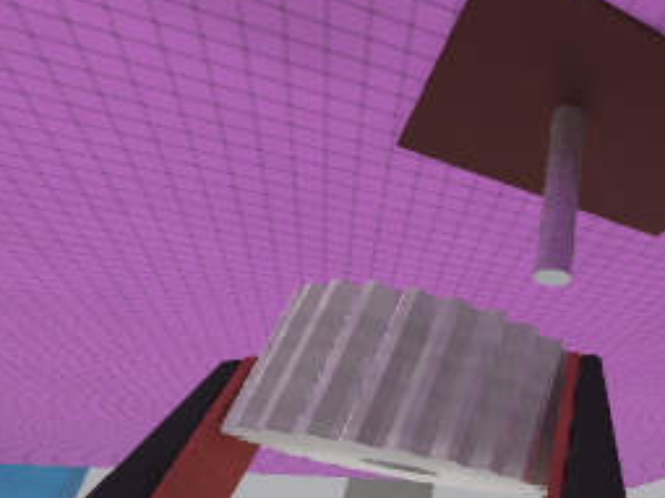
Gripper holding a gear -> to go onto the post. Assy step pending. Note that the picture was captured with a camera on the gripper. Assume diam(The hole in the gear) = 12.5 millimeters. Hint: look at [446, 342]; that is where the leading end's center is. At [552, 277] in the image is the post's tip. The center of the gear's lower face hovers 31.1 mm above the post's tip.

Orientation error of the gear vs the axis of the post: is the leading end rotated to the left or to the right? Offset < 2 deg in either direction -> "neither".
right
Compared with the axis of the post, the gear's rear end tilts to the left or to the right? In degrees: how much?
left, 9 deg
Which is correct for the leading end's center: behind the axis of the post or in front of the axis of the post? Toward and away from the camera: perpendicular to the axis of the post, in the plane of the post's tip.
in front
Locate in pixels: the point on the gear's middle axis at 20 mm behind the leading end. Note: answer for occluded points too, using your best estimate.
[403, 458]
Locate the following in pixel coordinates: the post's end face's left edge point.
[533, 275]
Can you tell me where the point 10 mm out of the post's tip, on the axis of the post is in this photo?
[548, 312]
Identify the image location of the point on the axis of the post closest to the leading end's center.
[539, 395]
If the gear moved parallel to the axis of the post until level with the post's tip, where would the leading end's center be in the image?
[475, 200]
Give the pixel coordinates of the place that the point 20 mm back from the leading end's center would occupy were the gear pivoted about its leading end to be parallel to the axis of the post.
[423, 460]
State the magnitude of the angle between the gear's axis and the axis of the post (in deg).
9 deg
